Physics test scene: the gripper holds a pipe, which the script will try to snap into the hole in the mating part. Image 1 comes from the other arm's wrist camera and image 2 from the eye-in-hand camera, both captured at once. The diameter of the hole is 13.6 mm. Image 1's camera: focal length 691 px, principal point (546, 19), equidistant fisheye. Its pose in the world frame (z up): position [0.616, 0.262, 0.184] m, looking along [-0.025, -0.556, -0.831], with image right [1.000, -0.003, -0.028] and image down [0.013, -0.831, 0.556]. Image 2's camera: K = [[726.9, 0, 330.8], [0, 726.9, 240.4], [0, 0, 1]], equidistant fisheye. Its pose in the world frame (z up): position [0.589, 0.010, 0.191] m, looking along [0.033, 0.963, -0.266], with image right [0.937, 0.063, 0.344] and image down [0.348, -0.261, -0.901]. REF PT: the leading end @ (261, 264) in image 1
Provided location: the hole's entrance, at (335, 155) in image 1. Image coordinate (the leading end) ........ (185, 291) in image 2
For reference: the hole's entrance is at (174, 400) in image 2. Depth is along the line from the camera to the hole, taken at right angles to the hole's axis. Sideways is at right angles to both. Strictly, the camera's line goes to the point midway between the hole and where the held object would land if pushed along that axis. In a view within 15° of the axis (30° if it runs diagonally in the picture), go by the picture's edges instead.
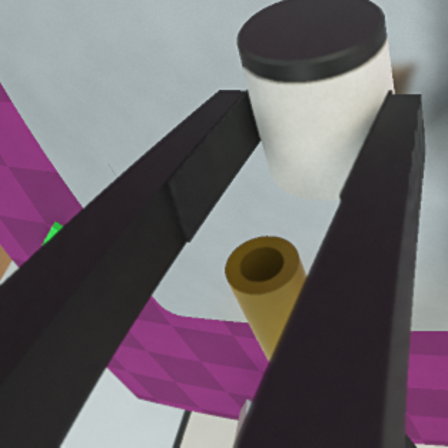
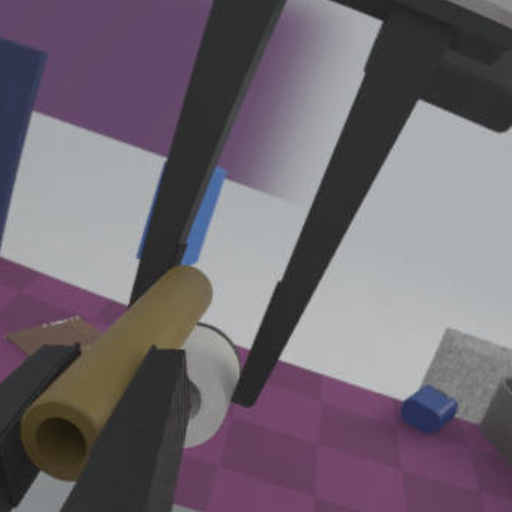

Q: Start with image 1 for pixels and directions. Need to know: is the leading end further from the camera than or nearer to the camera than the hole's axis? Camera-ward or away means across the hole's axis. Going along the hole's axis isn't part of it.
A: Nearer

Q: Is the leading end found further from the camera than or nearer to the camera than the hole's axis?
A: Nearer

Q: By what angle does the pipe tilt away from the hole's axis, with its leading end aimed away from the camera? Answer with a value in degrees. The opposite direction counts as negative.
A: -2

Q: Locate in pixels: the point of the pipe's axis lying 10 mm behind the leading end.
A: (277, 300)

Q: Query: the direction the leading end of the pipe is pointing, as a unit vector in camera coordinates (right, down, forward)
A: [-0.01, -0.87, -0.50]

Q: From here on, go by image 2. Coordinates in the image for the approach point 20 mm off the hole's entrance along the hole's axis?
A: (154, 432)

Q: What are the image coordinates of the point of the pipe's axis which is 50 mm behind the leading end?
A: (123, 366)

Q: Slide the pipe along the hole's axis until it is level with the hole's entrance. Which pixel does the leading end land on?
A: (187, 290)

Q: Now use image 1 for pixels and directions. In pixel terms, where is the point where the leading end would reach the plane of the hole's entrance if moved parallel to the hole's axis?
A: (259, 258)

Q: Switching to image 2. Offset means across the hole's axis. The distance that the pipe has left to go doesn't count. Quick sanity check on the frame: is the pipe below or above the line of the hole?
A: Above

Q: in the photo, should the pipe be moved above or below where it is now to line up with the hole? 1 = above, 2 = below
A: 2
